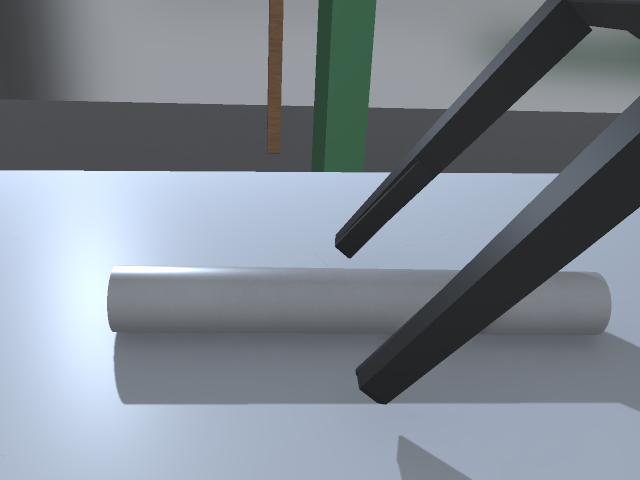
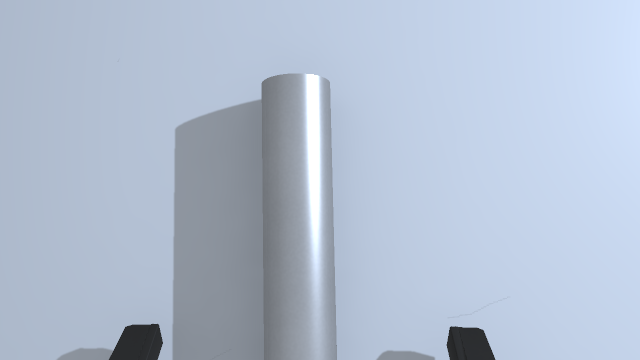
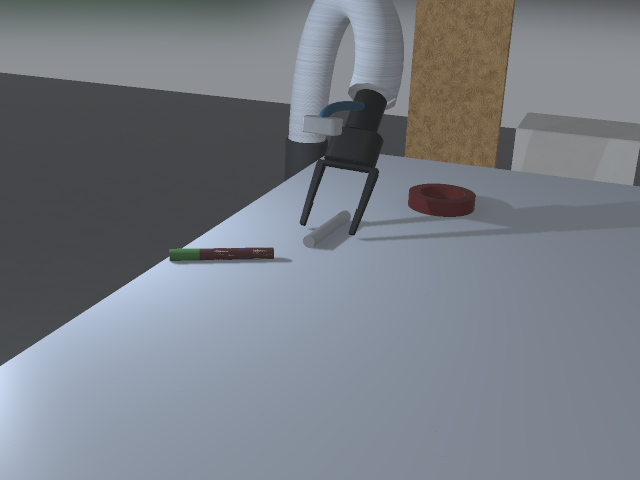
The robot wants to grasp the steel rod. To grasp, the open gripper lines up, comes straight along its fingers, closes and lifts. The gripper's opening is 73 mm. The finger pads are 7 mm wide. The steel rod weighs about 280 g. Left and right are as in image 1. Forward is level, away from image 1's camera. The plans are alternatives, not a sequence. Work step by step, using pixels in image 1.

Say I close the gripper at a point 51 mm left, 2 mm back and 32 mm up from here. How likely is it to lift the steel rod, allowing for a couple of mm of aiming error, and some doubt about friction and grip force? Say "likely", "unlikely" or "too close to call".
Open fingertips: (185, 154) and (127, 242)
Their height above the table: 40 mm
Way in: clear.
Between the pads: nothing. They close 30 mm to the side of it.
Answer: unlikely

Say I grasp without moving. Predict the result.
Open fingertips: (342, 253) and (365, 378)
Their height above the table: 8 mm
Way in: clear.
The fingers overlap it by 17 mm from their tips.
Width at the pads: 17 mm
Once gripped, the pads press on it head-on.
Weight: about 280 g
Center of mass: (362, 300)
The pads can hold that.
Answer: It's held firmly, and lifts cleanly.

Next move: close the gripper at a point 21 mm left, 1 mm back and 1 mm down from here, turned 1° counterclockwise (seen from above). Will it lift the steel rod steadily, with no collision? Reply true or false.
Open fingertips: (278, 253) and (273, 378)
Their height above the table: 7 mm
Way in: clear.
The fingers overlap it by 18 mm from their tips.
Width at the pads: 17 mm
Once gripped, the pads press on it head-on.
Weight: about 280 g
Center of mass: (362, 300)
The pads can hold that.
Answer: true

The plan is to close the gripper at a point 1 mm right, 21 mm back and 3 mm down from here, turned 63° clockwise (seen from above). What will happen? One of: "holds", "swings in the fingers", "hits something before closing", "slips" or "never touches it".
Open fingertips: (221, 392) and (465, 324)
Their height above the table: 4 mm
Way in: a finger hits the steel rod at (503, 293).
Answer: hits something before closing

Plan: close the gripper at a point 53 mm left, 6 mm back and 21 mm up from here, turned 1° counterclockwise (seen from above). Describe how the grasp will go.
Open fingertips: (179, 193) and (122, 300)
Their height above the table: 28 mm
Way in: clear.
Between the pads: nothing. They close 10 mm short of it.
Answer: The fingers miss it, and close on air.

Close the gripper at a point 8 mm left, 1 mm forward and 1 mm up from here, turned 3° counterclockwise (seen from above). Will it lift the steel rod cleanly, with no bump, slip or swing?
Open fingertips: (311, 249) and (338, 372)
Their height above the table: 9 mm
Way in: clear.
The fingers overlap it by 16 mm from their tips.
Width at the pads: 17 mm
Once gripped, the pads press on it head-on.
Weight: about 280 g
Center of mass: (362, 300)
The pads can hold that.
Answer: Yes

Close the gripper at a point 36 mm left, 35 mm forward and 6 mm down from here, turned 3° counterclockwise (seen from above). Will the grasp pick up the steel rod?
Open fingertips: (242, 228) and (237, 320)
Their height above the table: 1 mm
Way in: a finger hits the steel rod at (302, 271).
Answer: No.
